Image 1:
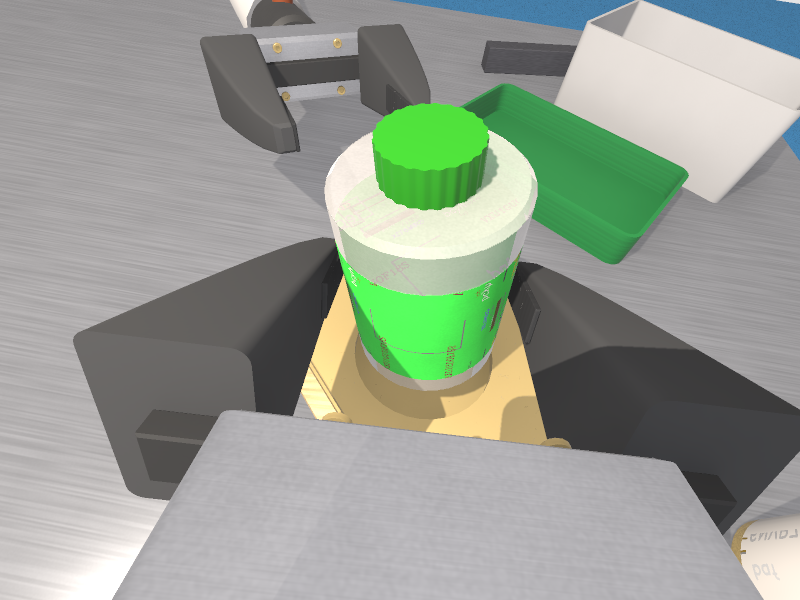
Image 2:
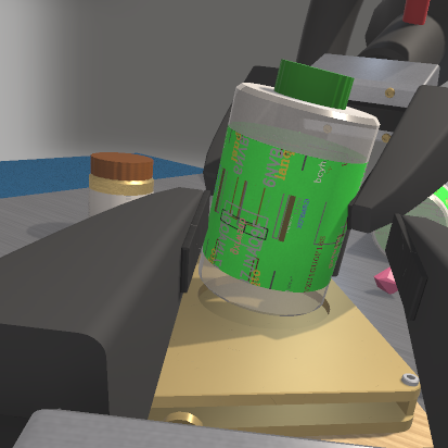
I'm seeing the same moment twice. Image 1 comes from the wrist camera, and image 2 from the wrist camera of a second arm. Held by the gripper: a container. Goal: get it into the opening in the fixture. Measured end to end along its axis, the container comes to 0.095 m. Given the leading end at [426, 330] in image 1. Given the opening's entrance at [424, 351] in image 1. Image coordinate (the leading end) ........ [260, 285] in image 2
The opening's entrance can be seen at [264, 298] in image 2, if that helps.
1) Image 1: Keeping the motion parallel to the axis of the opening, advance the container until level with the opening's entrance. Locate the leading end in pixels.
[424, 339]
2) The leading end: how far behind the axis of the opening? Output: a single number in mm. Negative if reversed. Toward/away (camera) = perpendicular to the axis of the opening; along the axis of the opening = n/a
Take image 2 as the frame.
-5.5
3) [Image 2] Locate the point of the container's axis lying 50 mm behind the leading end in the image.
[288, 180]
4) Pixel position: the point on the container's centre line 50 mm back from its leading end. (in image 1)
[428, 254]
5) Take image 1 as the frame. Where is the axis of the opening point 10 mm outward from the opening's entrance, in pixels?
[427, 340]
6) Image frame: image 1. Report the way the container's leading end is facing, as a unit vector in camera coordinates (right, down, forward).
[0.05, 0.58, 0.81]
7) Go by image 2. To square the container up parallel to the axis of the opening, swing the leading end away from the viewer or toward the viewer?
Toward
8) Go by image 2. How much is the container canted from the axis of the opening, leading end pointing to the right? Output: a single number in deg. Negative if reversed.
-7
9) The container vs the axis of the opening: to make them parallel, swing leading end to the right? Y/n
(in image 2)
Yes
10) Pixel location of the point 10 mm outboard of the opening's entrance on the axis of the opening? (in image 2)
[266, 278]
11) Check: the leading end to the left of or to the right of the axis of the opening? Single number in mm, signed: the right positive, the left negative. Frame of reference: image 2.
-2.3
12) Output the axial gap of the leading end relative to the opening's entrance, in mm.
8.6 mm
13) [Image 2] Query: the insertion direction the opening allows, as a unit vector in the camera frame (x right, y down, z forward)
[-0.12, 0.94, 0.33]
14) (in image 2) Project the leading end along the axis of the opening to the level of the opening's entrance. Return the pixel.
[258, 302]
